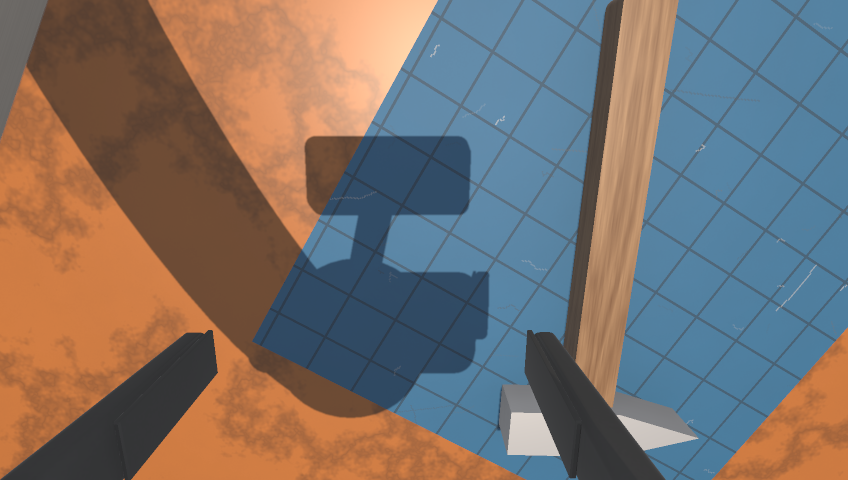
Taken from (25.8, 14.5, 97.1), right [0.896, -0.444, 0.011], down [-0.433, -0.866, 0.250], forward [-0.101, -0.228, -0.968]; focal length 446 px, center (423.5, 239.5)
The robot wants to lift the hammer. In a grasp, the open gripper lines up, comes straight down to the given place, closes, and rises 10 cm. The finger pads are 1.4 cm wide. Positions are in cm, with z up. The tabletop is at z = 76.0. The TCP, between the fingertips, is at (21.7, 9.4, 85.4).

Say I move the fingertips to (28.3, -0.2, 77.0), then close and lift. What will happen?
It's held firmly, and lifts cleanly.
